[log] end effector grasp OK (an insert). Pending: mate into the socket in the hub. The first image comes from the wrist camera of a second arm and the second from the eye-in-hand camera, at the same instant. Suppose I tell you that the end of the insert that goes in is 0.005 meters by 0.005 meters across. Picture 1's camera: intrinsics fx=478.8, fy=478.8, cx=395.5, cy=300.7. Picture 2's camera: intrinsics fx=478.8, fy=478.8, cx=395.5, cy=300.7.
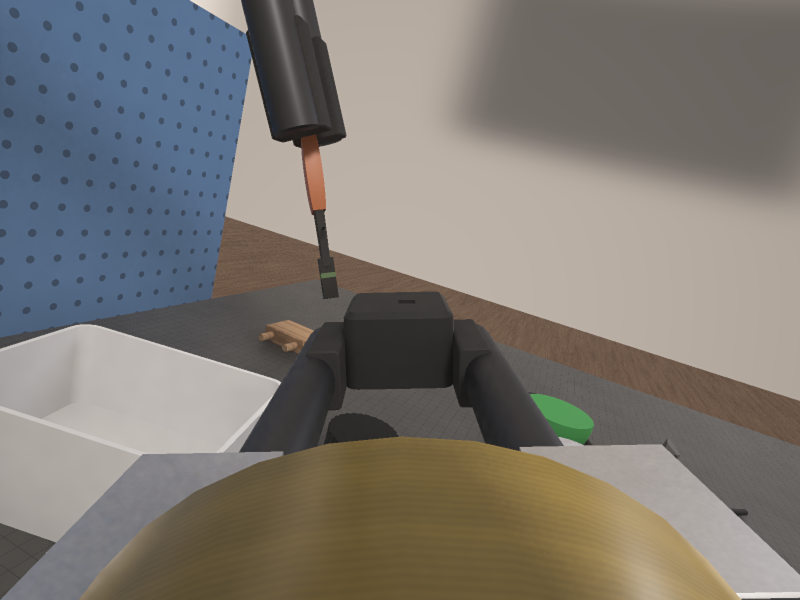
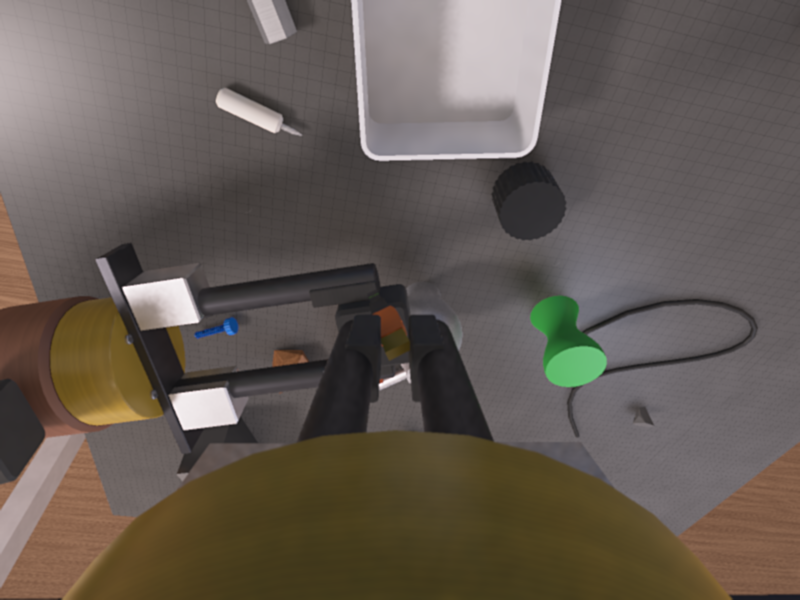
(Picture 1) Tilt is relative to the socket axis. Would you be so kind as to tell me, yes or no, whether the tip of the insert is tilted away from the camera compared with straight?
No
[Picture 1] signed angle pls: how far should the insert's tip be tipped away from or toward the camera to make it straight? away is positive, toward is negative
+11°
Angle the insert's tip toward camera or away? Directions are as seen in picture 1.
away
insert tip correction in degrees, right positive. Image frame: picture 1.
-6
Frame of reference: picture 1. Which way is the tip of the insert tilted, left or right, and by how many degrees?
Right, 6 degrees
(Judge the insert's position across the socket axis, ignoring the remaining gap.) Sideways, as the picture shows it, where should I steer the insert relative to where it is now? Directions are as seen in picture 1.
Further right
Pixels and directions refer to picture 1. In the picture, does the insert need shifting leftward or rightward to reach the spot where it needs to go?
It needs shifting rightward.
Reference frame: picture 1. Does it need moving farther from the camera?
No.
